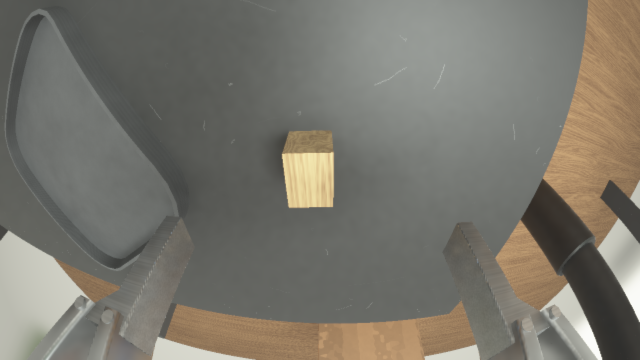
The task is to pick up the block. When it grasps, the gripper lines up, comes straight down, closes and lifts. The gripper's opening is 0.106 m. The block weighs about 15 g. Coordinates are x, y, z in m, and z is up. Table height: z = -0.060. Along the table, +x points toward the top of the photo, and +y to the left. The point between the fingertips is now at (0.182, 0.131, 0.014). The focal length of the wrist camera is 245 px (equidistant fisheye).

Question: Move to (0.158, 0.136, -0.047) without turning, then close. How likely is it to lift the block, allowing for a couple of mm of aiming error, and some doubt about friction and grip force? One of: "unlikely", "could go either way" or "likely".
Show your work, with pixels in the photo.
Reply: Open fingertips: (231, 191) and (394, 195)
Their height above the table: 0.013 m
Way in: clear.
The fingers overlap it by 0.016 m from their tips.
Width at the pads: 0.024 m
Once gripped, the pads press on it head-on.
Weight: about 15 g
Center of mass: (310, 168), 0.016 m horizontally from the middle of where it's gripped
The pads can hold that.
Answer: likely
